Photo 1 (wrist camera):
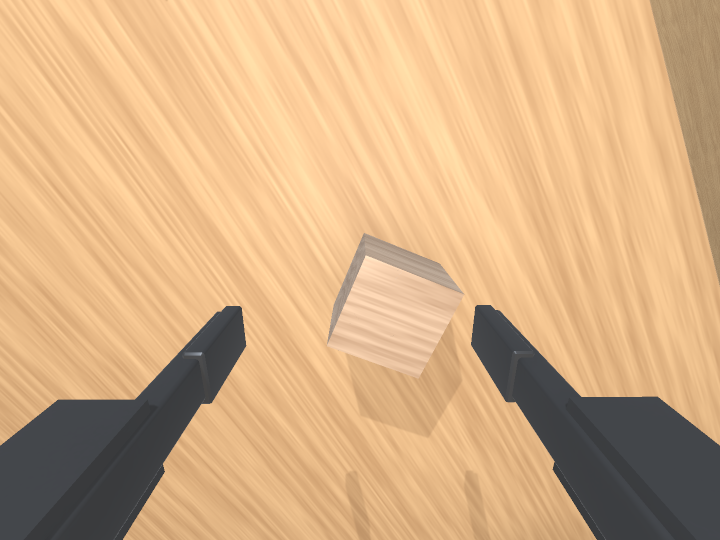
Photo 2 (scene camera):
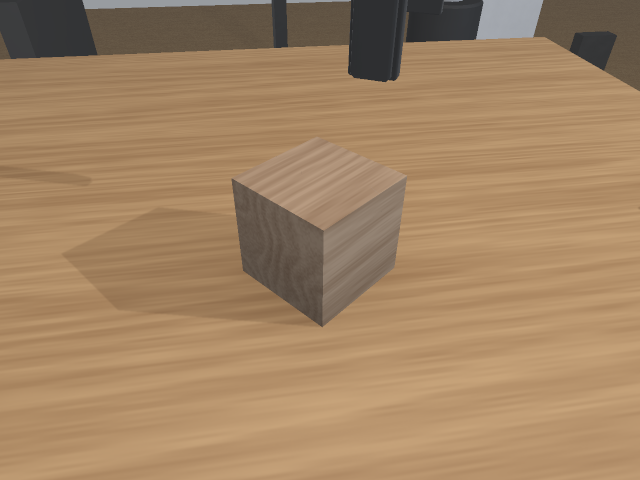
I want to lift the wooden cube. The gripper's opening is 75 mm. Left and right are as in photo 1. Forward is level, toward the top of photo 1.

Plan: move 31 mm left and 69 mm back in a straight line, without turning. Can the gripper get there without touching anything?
Yes
